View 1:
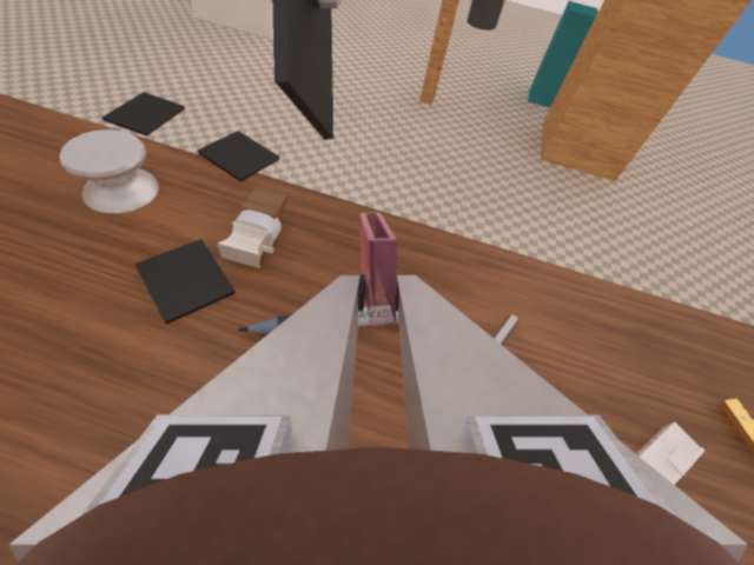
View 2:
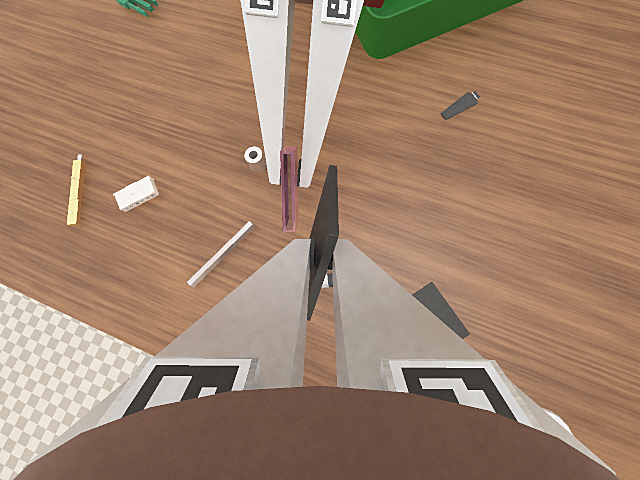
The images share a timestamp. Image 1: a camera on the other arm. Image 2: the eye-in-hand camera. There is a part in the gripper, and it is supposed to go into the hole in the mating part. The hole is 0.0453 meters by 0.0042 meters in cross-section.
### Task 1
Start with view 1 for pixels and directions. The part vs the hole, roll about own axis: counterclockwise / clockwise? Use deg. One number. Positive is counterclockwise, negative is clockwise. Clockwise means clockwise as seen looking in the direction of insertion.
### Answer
-13.2
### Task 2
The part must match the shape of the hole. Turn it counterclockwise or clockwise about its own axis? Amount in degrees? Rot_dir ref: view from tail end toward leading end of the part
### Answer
counterclockwise, 13.2 degrees
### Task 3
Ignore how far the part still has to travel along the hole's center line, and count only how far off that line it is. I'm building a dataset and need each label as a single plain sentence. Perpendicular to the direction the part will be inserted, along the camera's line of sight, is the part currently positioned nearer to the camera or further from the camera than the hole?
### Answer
It is positioned nearer to the camera.
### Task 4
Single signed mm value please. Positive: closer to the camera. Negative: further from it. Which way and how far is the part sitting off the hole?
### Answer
1.4
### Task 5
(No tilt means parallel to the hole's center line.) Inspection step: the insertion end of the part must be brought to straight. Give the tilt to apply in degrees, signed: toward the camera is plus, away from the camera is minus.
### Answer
-16.8°
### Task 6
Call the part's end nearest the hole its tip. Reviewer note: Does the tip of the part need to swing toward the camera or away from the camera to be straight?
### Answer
The tip needs to swing 16.8° away from the camera.
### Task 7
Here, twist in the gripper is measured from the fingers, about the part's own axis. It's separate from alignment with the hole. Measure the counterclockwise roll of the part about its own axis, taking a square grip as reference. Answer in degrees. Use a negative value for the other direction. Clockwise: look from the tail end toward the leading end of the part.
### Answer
-13.0
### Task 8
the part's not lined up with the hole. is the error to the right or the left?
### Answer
to the left
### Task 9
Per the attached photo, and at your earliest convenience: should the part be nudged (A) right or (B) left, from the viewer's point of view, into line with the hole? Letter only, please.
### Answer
A
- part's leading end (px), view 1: (309, 116)
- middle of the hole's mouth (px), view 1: (375, 223)
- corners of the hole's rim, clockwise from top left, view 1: (365, 213), (375, 213), (389, 238), (375, 238)
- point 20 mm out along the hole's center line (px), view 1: (375, 162)
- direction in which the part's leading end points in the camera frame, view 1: [0.01, 1.00, 0.04]
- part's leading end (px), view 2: (321, 206)
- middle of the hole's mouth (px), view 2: (288, 193)
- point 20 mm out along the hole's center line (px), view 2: (284, 201)
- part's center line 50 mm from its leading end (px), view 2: (318, 275)
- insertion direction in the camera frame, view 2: [0.00, -0.35, 0.94]
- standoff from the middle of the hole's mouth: 33.4 mm
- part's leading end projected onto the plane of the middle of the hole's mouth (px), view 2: (321, 191)
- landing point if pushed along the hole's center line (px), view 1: (315, 225)
